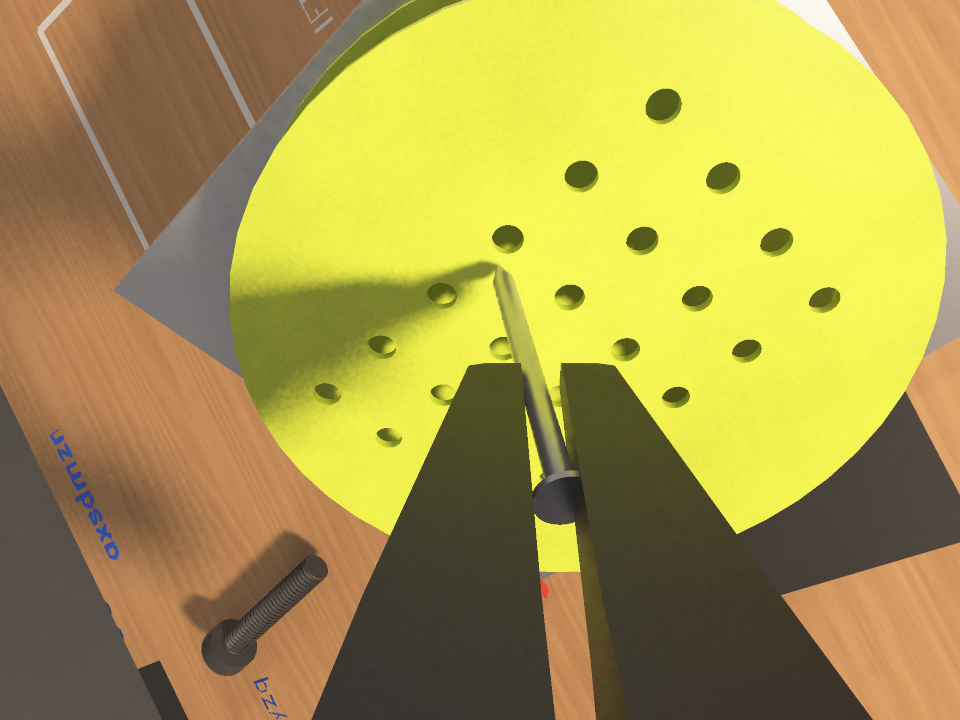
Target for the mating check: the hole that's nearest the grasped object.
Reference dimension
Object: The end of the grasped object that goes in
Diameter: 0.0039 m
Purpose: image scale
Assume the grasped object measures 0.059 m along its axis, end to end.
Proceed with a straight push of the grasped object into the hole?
Not yet. Tilt the grasped object's back end 7 degrees left, pivoting on its leading end. Shift the grasped object 1.9 mm right and 5.2 mm toward the camera. Then slide it straight in.

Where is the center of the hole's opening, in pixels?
(507, 239)

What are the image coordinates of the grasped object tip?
(498, 265)

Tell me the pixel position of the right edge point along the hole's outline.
(523, 238)

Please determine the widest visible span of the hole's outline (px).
32

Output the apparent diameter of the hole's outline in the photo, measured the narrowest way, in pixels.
29

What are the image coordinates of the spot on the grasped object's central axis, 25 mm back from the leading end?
(521, 343)

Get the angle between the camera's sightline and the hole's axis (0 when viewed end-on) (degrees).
28

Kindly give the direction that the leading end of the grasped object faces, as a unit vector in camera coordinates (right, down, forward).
[-0.12, -0.59, 0.80]

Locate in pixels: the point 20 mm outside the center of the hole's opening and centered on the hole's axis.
(511, 298)

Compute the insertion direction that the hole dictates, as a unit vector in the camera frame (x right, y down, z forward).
[0.00, -0.59, 0.80]

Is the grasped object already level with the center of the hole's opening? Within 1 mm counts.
Yes

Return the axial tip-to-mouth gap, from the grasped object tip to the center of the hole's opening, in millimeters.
0.2

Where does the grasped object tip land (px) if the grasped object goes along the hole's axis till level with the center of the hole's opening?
(498, 265)

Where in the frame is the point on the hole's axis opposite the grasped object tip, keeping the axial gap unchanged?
(507, 240)

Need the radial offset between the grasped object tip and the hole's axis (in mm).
5.6

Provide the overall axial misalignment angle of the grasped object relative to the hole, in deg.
7
